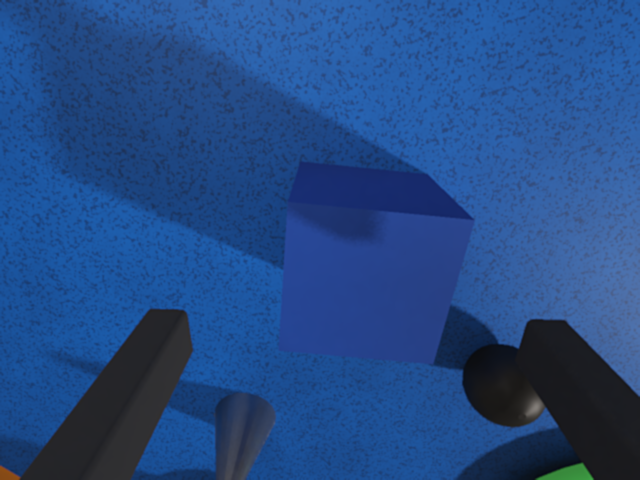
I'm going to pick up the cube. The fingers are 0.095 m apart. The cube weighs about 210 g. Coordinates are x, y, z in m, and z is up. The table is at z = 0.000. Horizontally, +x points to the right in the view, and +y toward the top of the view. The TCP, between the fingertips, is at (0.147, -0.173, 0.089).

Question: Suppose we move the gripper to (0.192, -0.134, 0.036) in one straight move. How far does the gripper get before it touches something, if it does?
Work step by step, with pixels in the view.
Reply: Path of the gripper's tip: (354, 334) to (469, 163)
Height above the table: 0.089 m to 0.036 m
After 0.045 m, a finger hits the cube at (286, 242).
Answer: About 0.045 m
